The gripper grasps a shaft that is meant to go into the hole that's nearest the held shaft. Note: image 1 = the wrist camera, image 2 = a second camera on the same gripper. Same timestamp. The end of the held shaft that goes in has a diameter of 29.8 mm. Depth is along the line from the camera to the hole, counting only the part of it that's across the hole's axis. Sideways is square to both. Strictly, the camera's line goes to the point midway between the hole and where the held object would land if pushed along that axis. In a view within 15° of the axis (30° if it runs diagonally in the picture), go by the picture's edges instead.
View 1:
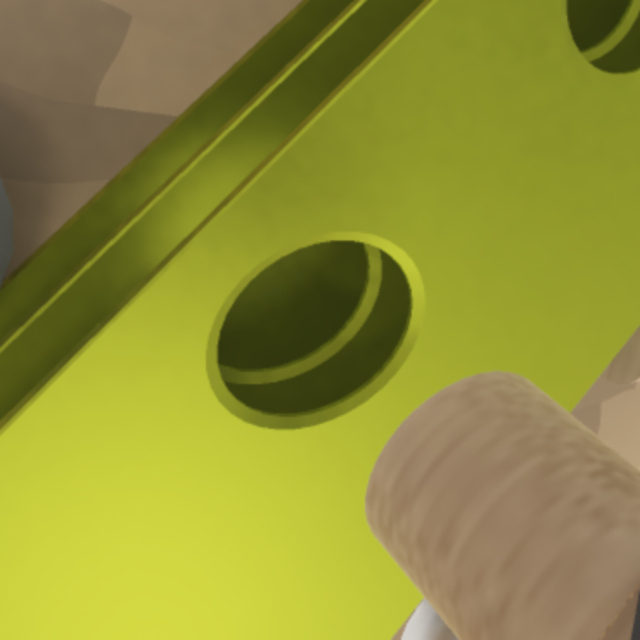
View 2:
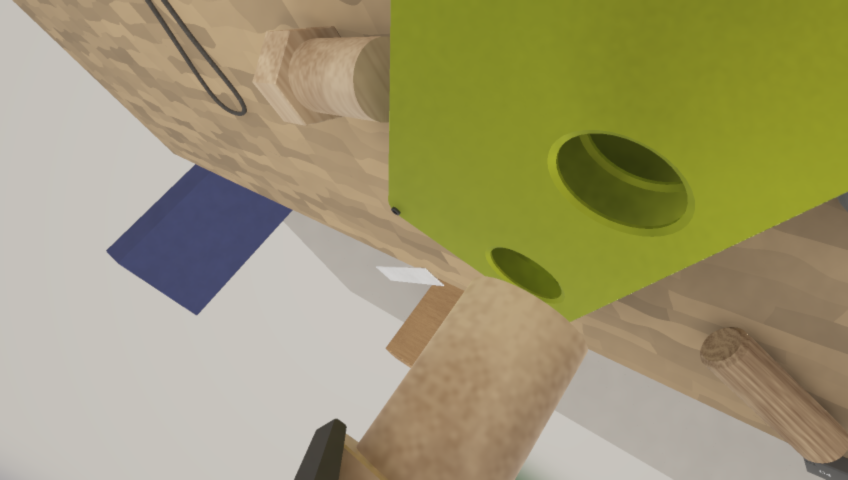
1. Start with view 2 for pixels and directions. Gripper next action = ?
It's lined up and straight, so push it straight in.
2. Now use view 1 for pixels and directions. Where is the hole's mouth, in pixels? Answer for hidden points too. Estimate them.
x=325, y=332
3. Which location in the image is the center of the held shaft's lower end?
x=462, y=462
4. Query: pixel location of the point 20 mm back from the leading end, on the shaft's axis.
x=545, y=543
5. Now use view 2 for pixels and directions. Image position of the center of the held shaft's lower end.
x=526, y=317
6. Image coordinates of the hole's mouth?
x=615, y=187
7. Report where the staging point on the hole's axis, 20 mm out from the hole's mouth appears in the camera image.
x=576, y=246
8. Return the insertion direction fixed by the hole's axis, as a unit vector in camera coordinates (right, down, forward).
[0.58, -0.75, 0.31]
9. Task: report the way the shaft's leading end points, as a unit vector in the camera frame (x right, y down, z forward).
[0.58, -0.75, 0.32]
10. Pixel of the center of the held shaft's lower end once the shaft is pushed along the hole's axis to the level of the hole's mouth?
x=611, y=185
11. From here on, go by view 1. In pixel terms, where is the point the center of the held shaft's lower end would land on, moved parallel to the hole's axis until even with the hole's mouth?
x=330, y=333
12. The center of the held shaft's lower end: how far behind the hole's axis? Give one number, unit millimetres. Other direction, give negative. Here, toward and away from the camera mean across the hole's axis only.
0.9
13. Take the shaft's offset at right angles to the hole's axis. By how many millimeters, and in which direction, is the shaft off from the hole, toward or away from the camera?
0.9 mm away from the camera
